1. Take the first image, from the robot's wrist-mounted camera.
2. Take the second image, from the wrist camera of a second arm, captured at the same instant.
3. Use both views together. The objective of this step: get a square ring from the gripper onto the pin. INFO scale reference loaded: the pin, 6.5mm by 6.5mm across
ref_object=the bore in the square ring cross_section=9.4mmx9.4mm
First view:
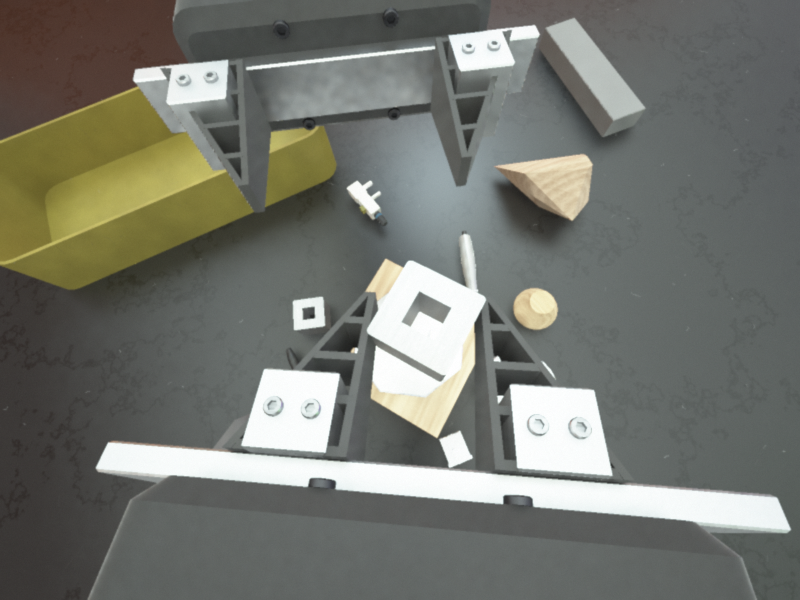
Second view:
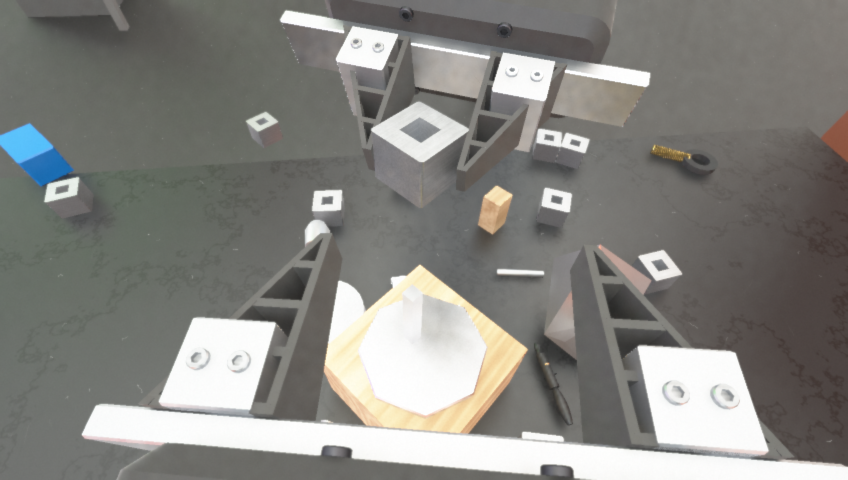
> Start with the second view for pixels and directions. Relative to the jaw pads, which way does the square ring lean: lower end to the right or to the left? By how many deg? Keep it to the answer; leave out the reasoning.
0°

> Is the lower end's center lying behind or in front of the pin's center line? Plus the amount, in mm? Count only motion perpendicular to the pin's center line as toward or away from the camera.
Behind, 13.2 mm

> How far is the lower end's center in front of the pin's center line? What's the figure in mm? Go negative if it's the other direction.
-13.2

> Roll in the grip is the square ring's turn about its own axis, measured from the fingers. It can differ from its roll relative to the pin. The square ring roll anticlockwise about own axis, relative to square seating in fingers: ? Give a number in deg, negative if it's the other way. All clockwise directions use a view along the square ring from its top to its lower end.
-26

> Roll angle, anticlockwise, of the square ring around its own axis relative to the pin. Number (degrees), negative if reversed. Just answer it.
0

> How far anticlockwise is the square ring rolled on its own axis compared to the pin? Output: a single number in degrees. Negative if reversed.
0
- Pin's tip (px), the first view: [421, 331]
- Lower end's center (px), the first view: [425, 332]
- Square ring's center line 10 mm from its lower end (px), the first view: [426, 324]
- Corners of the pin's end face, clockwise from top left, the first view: [418, 321], [431, 328], [424, 340], [412, 333]
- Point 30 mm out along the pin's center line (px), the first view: [421, 314]
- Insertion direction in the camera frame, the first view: [0.06, 0.30, 0.95]
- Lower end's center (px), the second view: [419, 176]
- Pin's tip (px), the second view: [412, 292]
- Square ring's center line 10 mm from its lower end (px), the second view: [419, 154]
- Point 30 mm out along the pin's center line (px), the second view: [412, 253]
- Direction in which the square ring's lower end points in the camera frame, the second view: [-0.03, 0.61, 0.79]
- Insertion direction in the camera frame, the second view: [-0.02, 0.61, 0.79]
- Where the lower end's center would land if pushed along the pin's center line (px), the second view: [417, 268]
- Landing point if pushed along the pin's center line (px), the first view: [424, 359]
